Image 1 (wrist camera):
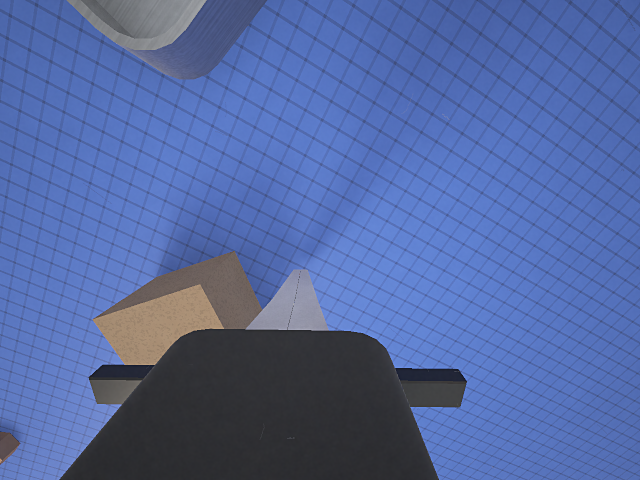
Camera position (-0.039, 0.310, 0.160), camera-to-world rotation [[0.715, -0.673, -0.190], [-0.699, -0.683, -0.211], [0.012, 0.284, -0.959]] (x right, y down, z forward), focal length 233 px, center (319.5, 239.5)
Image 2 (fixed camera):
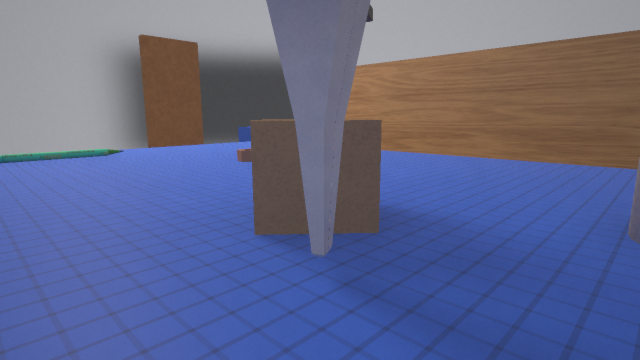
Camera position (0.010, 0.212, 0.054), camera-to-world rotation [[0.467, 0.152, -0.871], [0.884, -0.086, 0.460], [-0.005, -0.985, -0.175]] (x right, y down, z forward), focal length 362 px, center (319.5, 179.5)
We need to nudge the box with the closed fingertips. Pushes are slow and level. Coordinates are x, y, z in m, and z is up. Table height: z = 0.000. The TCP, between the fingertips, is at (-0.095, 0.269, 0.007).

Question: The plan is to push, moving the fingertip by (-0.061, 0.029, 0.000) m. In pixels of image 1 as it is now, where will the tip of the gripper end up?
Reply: (215, 299)

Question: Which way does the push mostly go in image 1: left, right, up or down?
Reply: left

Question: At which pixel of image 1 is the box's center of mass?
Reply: (195, 317)

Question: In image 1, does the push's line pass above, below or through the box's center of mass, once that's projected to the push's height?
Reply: Through it

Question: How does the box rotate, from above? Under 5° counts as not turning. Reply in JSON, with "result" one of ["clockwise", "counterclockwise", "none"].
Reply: {"result": "none"}

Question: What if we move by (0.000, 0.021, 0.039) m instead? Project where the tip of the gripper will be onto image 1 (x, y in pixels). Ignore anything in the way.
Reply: (267, 276)

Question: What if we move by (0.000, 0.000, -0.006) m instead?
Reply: (301, 268)
